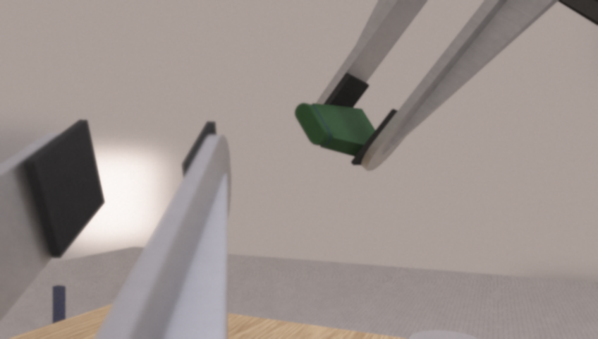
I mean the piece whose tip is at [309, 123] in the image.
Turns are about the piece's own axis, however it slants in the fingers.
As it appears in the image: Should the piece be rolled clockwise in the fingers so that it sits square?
no
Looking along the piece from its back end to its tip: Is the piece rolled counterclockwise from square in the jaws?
yes
